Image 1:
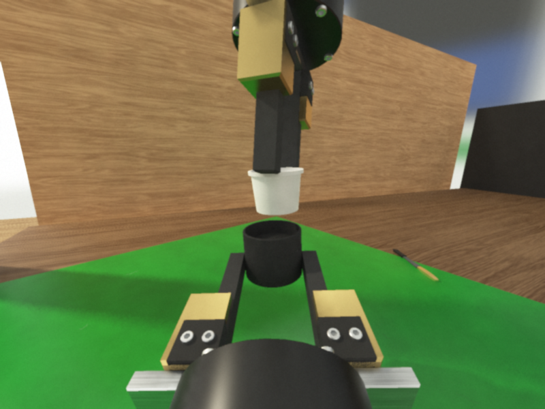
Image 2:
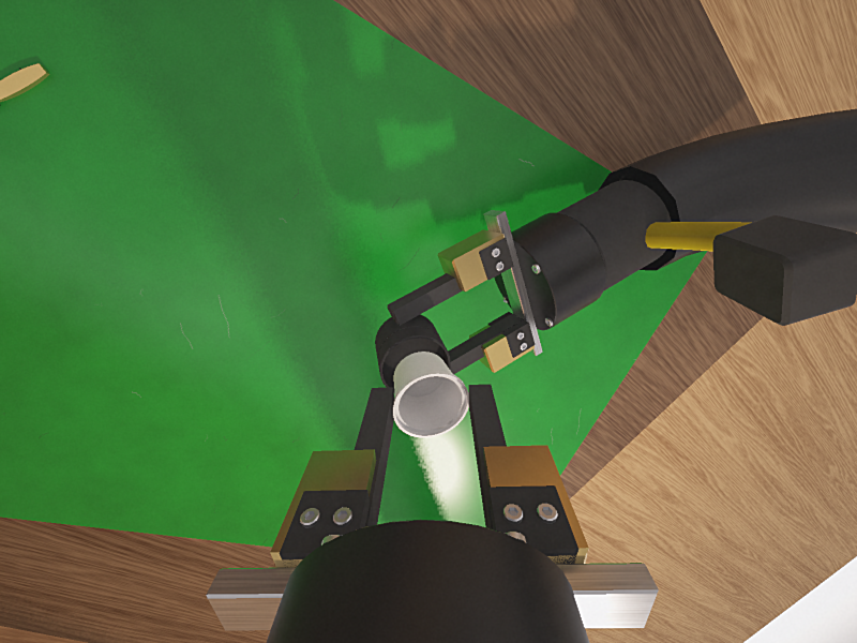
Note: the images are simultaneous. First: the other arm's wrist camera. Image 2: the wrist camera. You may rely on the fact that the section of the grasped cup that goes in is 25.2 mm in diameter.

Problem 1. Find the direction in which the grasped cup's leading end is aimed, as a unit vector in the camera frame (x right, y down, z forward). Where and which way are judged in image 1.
[0.05, 0.97, 0.24]

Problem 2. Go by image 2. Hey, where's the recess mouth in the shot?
(416, 368)

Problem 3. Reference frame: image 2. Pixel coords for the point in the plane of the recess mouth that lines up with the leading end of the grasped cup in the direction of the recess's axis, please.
(415, 361)

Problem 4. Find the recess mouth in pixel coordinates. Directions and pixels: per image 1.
(271, 228)

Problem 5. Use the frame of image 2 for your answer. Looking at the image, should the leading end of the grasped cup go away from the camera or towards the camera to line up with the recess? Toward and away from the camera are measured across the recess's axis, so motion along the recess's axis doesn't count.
away

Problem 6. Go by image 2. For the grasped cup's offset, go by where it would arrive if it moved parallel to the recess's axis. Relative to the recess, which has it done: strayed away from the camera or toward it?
toward

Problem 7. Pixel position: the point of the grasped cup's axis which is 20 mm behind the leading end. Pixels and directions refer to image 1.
(275, 176)

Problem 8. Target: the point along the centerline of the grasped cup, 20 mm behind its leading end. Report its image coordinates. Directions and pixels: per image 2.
(430, 401)

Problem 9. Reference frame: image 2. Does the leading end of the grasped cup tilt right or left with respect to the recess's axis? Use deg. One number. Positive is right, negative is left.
0

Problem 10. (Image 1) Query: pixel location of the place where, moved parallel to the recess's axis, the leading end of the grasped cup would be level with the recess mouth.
(278, 229)

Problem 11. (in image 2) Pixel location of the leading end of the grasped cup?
(420, 375)

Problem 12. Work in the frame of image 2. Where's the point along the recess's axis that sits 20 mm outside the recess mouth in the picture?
(424, 391)

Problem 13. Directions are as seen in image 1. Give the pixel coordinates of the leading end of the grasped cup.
(277, 209)
